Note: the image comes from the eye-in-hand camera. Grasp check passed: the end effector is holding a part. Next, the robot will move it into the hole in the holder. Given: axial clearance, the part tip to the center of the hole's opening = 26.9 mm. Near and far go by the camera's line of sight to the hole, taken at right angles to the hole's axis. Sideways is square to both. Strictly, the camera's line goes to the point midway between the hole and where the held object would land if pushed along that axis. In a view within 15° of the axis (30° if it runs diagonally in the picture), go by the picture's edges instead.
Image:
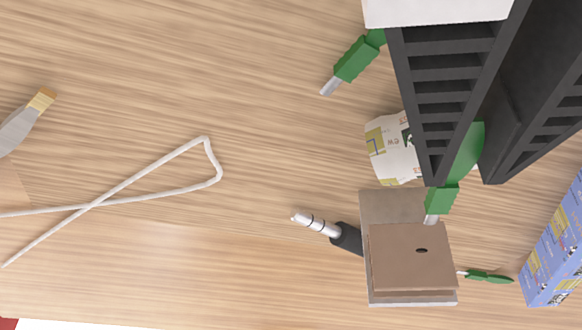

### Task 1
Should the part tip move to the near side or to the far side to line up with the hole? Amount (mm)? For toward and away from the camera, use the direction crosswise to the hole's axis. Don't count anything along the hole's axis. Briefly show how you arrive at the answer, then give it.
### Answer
Tip at [429, 223], hole at [421, 250]
Gap along the axis ≈ 26.9 mm
Pushed straight in, it lands at [417, 257]
Its miss has a component of 7.9 px to the near side
Scale that way ≈ 2.55 px/mm
Offset = 7.9 / 2.55 = 3.1 mm
Answer: Far side, 3.1 mm

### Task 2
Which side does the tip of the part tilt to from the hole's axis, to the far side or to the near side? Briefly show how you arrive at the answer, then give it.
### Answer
Tip at [429, 223]
30 mm back along its center line: [453, 164]
If it were straight, that would be at [449, 166]
The difference has a component of 2.9 px to the far side
At about 3.35 px/mm, that's 2.9 / 3.35 = 0.9 mm
Its back end leans asin(0.9 / 30) = 2° that way, so its tip points to the near side
Answer: Near side

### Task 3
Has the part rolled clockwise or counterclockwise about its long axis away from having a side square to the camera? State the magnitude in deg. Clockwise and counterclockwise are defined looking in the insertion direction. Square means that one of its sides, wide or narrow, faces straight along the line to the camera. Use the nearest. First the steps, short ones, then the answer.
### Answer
Across its tip, its midline runs from [423, 223] to [435, 223]
Square to the camera, that would run from [423, 220] to [435, 225]
So it's rolled about 29° counterclockwise
Answer: Counterclockwise, 29°

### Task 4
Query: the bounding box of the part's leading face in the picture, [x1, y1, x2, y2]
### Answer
[423, 221, 435, 225]

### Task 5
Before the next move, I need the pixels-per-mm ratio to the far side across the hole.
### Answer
2.5

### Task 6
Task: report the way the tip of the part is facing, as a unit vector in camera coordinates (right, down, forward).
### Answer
[0.09, 0.59, 0.80]

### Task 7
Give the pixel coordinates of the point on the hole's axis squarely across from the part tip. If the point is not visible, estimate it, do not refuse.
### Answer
[434, 215]

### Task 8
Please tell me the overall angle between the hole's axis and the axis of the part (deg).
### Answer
2°
